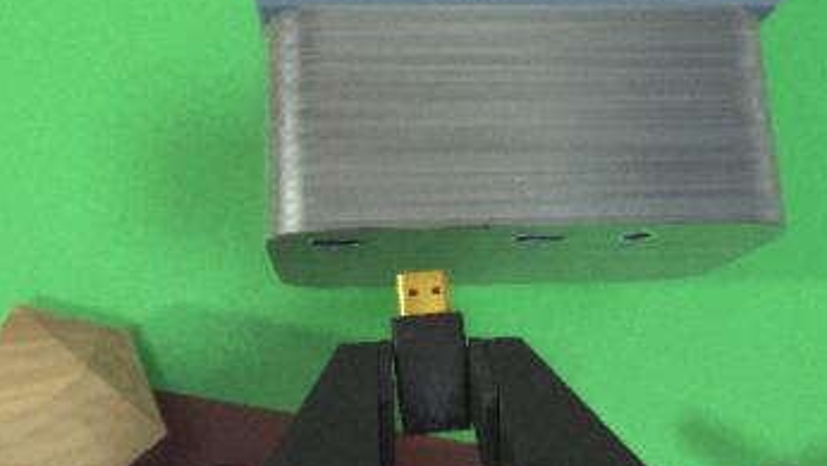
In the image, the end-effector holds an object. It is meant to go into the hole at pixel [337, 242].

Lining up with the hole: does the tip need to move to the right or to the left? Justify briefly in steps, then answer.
Tip at [421, 271], hole at [337, 242]
Gap along the axis ≈ 7.1 mm
Pushed straight in, it lands at [420, 228]
Its miss has a component of 82.8 px to the right
Scale that way ≈ 6.06 px/mm
Offset = 82.8 / 6.06 = 13.7 mm
Answer: Left
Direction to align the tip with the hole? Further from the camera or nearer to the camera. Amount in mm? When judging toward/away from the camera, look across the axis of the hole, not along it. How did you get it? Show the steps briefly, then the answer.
Tip at [421, 271], hole at [337, 242]
Gap along the axis ≈ 7.1 mm
Pushed straight in, it lands at [420, 228]
Its miss has a component of 11.6 px nearer to the camera
Scale that way ≈ 1.48 px/mm
Offset = 11.6 / 1.48 = 7.8 mm
Answer: 7.8 mm further
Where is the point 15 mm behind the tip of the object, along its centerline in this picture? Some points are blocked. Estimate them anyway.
[430, 366]
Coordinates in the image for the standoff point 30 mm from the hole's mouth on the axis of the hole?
[341, 422]
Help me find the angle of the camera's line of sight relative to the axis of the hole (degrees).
76
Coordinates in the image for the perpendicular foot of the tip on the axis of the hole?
[338, 283]
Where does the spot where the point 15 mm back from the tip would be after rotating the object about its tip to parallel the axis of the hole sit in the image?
[425, 366]
